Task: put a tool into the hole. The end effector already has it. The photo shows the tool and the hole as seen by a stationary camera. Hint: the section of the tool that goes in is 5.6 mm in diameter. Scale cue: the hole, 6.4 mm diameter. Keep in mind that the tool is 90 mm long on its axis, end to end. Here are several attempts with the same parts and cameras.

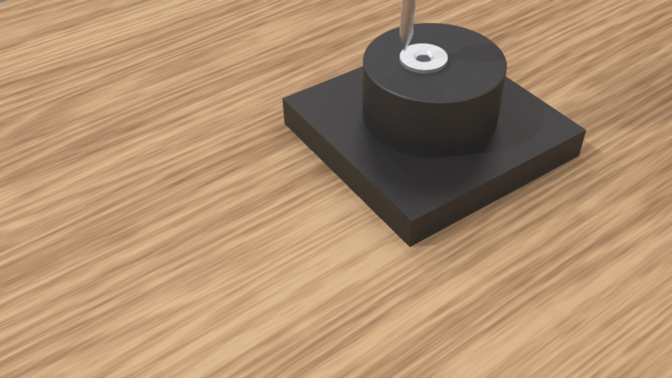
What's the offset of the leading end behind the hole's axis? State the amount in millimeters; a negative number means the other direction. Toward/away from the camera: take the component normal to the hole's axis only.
-2
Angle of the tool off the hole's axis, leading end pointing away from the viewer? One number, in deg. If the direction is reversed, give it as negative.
0
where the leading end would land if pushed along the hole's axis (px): (404, 58)

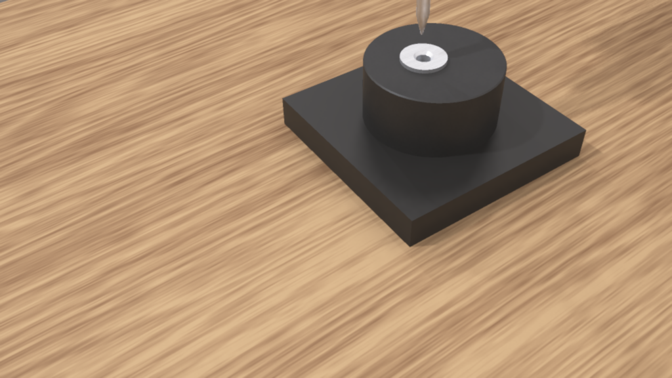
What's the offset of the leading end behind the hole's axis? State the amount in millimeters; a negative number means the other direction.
0
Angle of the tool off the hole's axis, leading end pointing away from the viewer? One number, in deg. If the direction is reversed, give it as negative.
-13
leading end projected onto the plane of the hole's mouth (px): (420, 56)

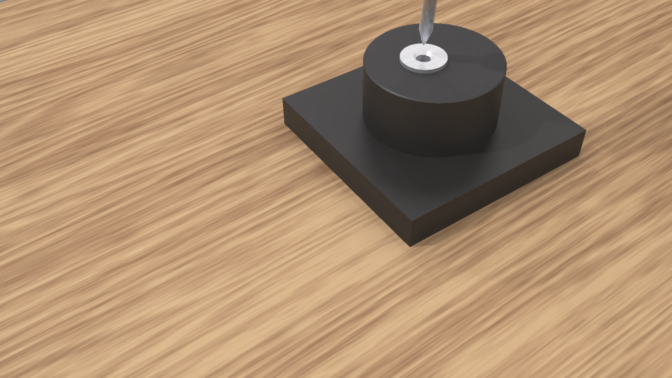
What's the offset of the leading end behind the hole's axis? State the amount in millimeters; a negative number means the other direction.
1
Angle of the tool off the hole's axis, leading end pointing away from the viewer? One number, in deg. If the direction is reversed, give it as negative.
13
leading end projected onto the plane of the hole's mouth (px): (422, 54)

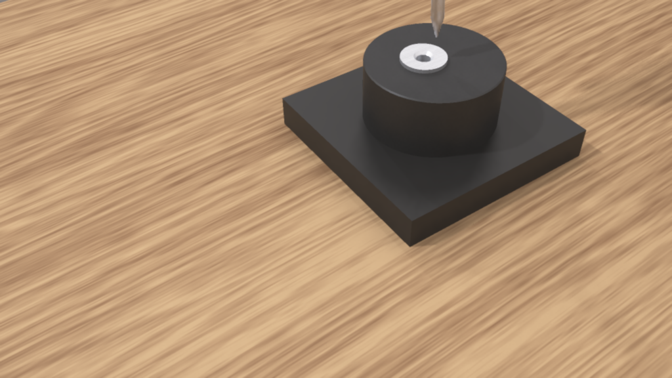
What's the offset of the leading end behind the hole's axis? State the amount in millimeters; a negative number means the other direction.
2
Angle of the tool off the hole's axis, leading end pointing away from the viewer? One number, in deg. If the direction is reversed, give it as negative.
-10
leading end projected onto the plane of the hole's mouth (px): (434, 54)

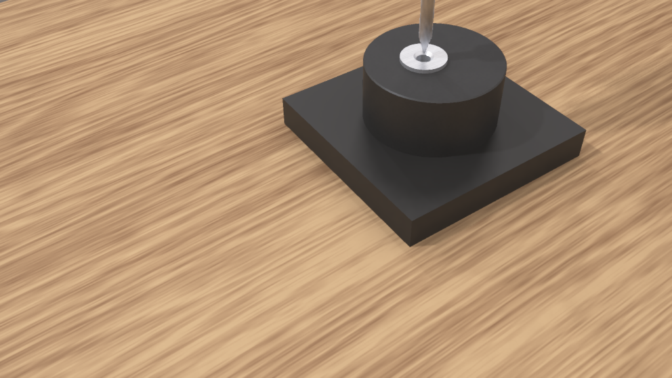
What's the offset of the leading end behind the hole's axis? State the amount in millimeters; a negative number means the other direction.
0
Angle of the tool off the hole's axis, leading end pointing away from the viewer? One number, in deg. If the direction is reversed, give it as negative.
0
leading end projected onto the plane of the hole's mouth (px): (423, 56)
